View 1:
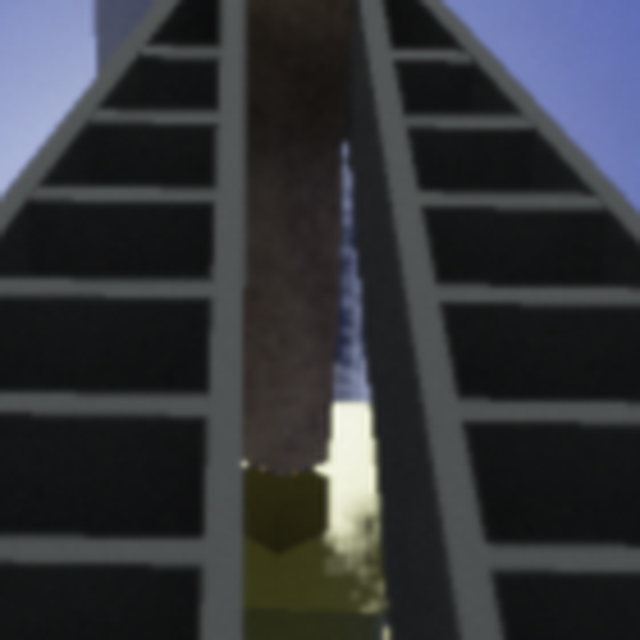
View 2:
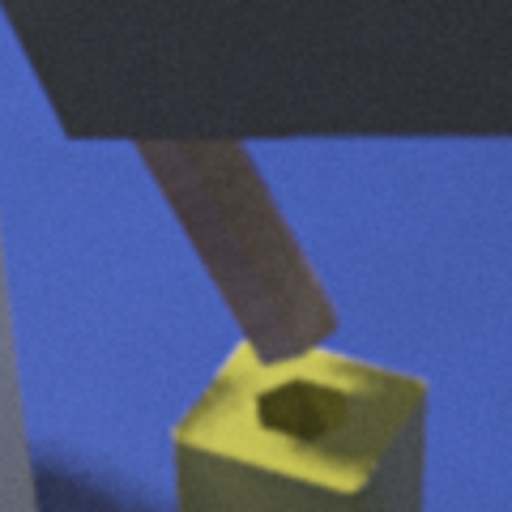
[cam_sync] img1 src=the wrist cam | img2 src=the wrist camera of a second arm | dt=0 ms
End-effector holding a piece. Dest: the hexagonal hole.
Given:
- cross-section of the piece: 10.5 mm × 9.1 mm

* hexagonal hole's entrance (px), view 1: [279, 501]
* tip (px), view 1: [280, 449]
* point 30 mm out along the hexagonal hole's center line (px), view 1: [289, 316]
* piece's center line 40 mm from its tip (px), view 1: [296, 31]
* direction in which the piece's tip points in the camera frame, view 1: [-0.03, 0.97, 0.25]
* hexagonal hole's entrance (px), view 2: [301, 408]
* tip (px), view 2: [300, 340]
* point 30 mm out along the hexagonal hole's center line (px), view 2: [298, 167]
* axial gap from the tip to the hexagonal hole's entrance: 9 mm
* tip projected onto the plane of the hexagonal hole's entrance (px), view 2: [301, 409]
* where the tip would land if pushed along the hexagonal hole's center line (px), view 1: [277, 501]
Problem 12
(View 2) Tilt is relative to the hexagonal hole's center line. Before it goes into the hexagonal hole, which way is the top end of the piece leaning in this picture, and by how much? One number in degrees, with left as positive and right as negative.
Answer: 27°
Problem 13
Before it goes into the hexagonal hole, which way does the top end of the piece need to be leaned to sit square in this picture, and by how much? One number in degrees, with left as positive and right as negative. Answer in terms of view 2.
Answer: -27°
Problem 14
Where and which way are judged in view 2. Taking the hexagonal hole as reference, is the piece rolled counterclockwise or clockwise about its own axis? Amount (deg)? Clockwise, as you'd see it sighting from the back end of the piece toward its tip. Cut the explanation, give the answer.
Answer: counterclockwise, 1°
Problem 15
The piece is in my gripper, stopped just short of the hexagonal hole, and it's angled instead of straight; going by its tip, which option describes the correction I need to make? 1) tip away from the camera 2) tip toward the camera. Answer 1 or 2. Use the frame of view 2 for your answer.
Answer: 1
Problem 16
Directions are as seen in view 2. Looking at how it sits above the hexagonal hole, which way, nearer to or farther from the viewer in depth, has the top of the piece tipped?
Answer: Away from the viewer
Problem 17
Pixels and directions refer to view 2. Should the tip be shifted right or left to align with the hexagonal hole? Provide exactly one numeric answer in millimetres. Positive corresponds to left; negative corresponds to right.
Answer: 0
